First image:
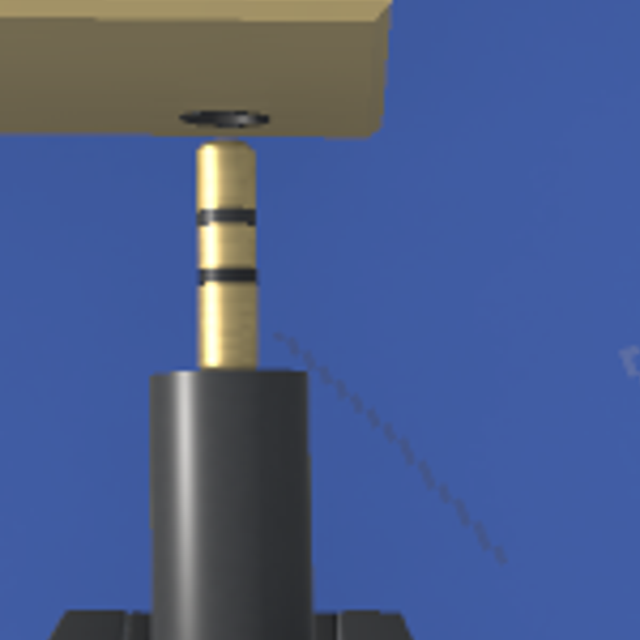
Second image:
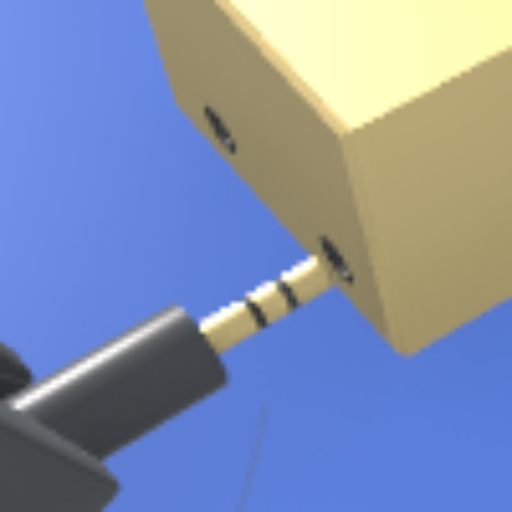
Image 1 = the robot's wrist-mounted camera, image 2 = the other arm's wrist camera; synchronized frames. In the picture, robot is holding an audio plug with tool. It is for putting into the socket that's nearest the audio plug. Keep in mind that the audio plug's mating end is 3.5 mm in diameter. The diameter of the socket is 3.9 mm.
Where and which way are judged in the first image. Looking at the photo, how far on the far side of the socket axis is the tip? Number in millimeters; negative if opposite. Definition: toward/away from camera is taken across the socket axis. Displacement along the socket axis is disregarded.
1
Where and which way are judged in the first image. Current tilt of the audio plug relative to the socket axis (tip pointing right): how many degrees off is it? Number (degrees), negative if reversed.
-2
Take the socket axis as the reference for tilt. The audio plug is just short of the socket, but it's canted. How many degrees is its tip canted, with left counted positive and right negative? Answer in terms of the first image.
+2°
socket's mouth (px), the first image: (225, 118)
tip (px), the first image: (225, 142)
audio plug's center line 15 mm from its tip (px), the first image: (229, 392)
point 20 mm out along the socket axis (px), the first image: (219, 453)
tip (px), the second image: (325, 270)
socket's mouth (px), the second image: (336, 259)
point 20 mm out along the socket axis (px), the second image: (151, 362)
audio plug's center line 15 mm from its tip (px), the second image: (190, 349)
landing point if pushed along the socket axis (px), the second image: (337, 263)
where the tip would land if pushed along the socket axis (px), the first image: (226, 120)
